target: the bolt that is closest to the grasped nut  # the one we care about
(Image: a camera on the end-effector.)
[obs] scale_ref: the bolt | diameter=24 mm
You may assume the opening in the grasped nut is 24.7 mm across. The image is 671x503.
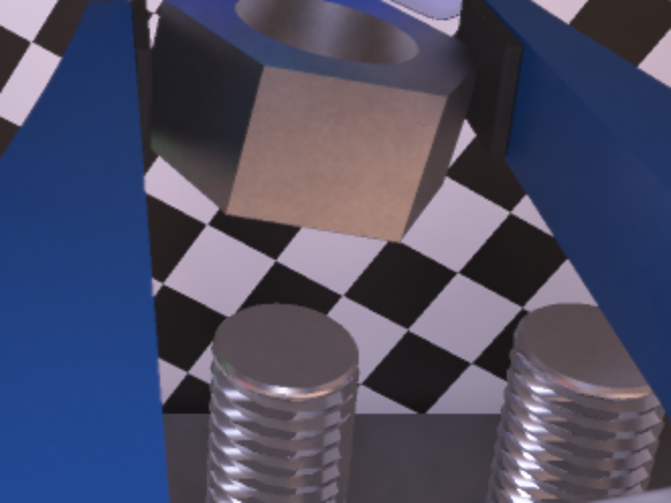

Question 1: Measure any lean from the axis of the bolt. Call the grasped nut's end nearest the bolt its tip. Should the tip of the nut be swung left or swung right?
It should be swung right.
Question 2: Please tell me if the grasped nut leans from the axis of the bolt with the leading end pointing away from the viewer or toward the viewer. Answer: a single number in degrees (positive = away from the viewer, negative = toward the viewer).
-4
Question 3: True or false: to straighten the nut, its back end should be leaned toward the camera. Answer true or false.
true
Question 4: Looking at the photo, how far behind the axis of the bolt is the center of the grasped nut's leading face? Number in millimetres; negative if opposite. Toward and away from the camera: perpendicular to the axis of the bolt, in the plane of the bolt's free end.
-8.8
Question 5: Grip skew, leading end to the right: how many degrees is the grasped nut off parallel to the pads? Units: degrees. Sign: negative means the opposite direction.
-11
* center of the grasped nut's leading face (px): [288, 161]
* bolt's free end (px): [285, 343]
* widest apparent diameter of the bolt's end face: 138 px
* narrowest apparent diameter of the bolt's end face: 83 px
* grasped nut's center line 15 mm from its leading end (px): [315, 63]
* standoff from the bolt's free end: 37.9 mm
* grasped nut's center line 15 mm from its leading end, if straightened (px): [294, 63]
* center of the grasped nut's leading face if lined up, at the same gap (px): [300, 133]
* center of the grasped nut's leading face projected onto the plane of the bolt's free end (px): [274, 377]
